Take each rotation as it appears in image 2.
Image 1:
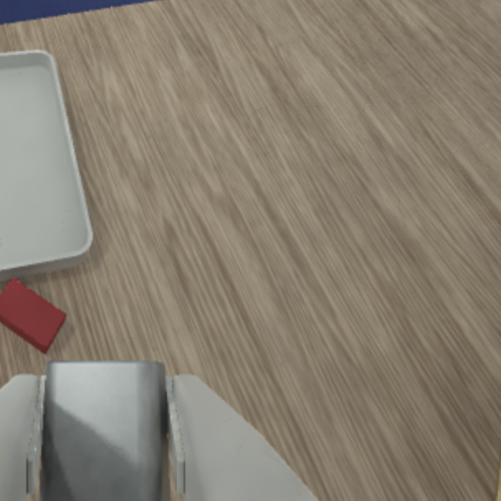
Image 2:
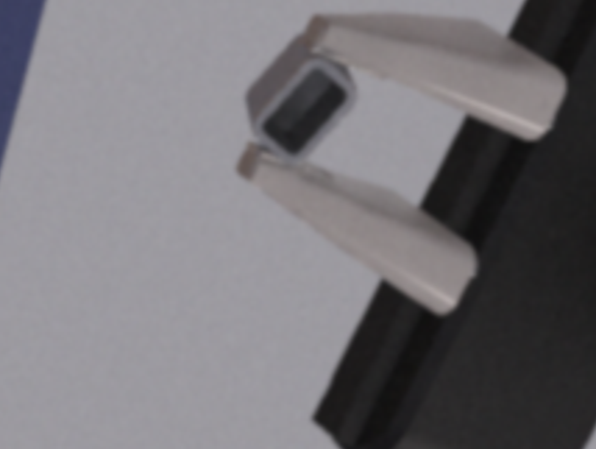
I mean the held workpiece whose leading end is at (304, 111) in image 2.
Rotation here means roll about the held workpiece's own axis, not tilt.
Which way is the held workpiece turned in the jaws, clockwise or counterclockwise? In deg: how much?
Clockwise, 15.1°
